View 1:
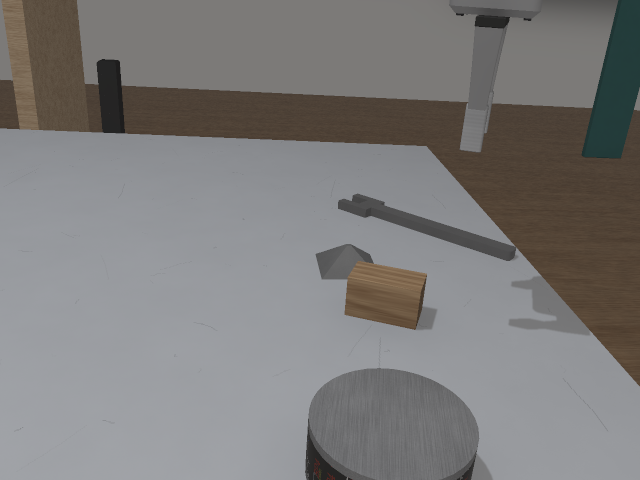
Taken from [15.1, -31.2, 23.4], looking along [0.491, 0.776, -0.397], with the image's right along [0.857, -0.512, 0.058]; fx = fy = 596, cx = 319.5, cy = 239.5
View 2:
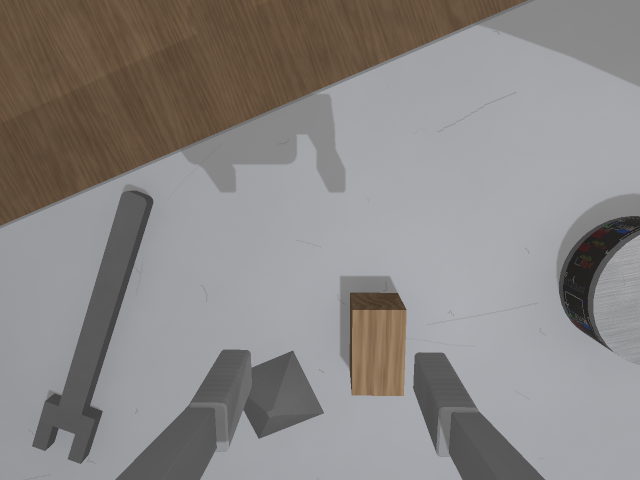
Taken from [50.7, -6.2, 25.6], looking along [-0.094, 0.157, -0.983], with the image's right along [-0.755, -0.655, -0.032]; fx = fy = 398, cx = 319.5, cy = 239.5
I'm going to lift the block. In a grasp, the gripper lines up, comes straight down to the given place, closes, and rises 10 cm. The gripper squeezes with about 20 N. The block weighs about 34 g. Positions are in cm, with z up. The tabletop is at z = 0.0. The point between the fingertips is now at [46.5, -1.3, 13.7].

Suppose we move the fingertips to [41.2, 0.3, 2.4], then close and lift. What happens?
It's held firmly, and lifts cleanly.

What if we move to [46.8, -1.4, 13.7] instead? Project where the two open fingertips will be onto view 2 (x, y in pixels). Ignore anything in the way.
[245, 361] and [408, 364]

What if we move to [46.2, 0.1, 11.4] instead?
[246, 369] and [381, 371]
